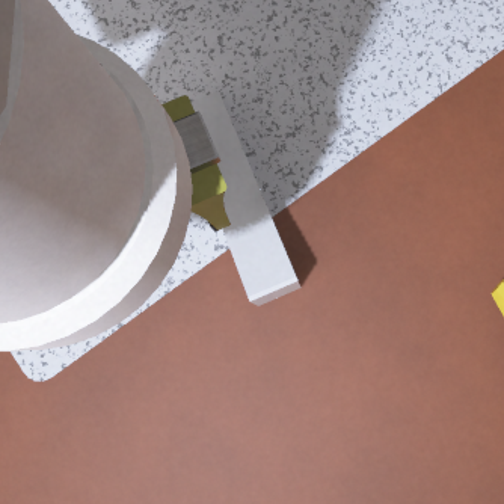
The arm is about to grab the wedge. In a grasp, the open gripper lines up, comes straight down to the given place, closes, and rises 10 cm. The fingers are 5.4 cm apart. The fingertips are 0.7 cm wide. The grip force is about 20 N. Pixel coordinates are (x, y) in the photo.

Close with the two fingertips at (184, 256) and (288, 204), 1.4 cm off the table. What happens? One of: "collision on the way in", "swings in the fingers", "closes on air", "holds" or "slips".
holds
